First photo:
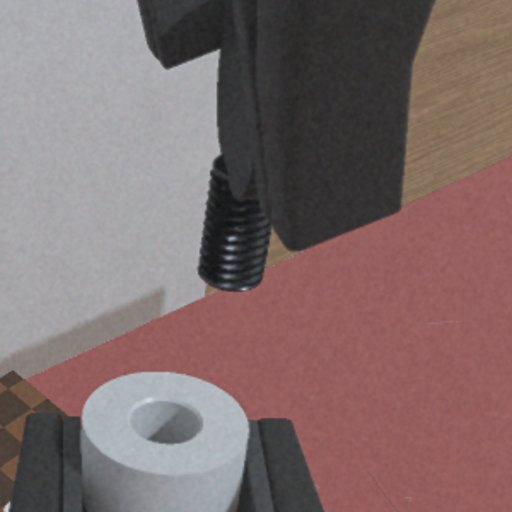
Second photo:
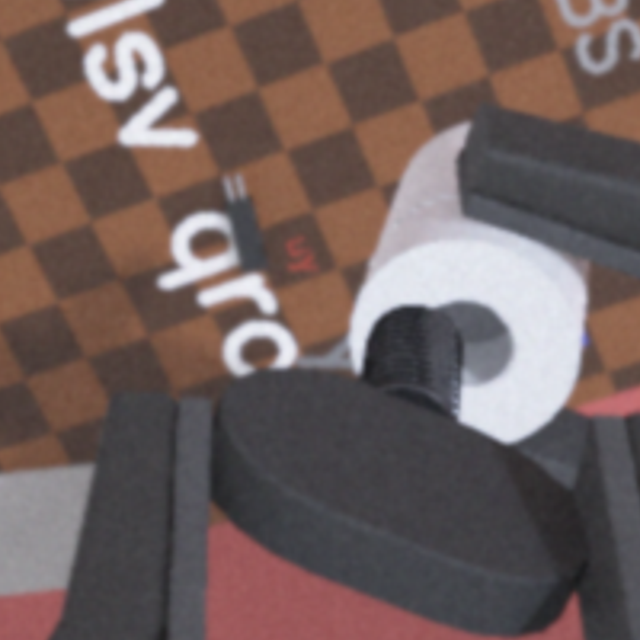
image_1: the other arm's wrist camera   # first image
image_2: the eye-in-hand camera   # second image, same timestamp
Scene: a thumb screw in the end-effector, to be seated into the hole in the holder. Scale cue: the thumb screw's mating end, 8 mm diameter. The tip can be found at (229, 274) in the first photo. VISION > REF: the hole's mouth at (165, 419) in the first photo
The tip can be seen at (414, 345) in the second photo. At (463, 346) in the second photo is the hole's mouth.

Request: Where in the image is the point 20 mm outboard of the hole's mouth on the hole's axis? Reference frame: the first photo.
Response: (178, 279)
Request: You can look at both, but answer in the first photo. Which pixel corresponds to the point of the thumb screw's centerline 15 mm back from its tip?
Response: (248, 161)
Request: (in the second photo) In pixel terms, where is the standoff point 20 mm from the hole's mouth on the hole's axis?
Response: (439, 451)
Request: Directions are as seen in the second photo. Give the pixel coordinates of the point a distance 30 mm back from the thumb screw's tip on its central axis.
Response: (389, 543)
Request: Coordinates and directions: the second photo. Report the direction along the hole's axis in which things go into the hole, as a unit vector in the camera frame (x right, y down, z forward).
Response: [0.22, -0.34, 0.92]
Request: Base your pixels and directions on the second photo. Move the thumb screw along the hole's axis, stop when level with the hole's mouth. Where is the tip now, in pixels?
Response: (438, 260)
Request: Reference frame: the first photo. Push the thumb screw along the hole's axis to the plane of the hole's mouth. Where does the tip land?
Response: (214, 395)
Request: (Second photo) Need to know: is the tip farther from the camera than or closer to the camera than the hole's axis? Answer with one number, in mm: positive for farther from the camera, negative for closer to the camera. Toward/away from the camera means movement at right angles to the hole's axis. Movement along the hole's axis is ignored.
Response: -7
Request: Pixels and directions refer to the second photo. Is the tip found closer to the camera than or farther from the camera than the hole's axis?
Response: Closer
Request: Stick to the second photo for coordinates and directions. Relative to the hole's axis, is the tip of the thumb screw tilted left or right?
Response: Left
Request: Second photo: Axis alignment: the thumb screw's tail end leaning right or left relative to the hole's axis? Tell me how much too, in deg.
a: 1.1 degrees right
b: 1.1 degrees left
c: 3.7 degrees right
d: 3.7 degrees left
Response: c
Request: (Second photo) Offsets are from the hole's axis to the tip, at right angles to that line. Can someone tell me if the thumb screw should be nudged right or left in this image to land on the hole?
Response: It should be nudged right.
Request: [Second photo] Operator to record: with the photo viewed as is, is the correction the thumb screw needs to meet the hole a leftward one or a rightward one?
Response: Rightward
